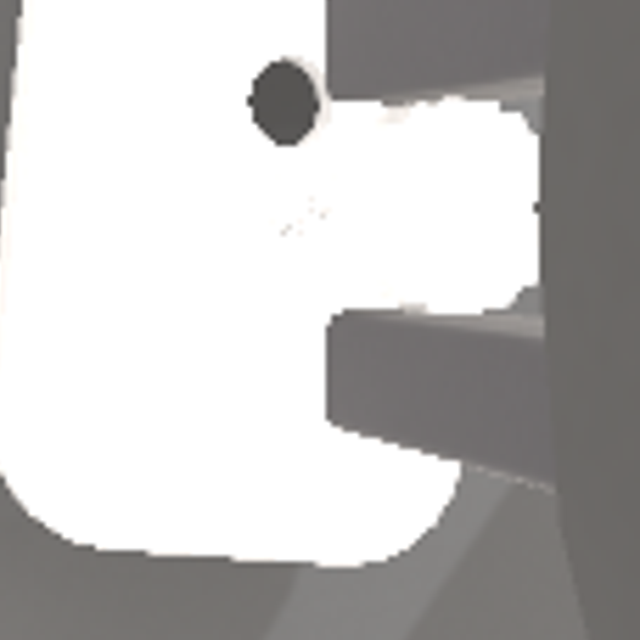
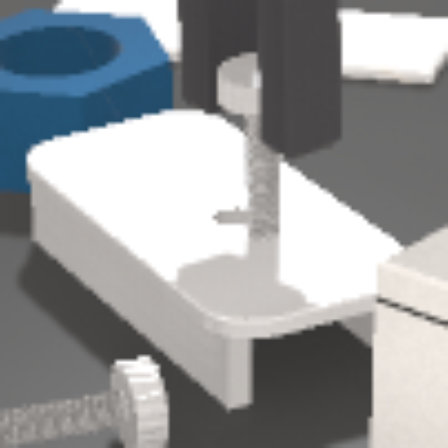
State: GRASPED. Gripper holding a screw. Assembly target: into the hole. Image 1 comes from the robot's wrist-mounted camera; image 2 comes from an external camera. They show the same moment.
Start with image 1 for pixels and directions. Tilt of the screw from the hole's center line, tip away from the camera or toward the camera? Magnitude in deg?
1.0 deg away

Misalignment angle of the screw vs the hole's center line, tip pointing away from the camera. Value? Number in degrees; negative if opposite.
1.0

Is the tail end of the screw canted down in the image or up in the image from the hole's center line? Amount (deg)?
0.8 deg down

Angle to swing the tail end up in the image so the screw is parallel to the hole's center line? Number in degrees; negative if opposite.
0.8
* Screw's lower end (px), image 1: (294, 201)
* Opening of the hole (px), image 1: (291, 102)
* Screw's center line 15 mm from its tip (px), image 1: (390, 204)
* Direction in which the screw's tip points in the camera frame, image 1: [-0.24, -0.02, 0.97]
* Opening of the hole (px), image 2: (235, 216)
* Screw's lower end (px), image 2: (263, 231)
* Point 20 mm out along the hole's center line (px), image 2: (235, 83)
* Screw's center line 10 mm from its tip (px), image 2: (263, 165)
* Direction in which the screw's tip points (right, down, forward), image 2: [0.11, 0.82, 0.56]
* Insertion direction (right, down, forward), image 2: [0.10, 0.84, 0.54]
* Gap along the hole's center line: 0.2 mm
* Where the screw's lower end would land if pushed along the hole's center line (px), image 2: (263, 232)
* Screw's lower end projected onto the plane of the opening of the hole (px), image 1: (293, 201)

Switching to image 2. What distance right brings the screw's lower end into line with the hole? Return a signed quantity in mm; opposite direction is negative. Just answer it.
-3.8
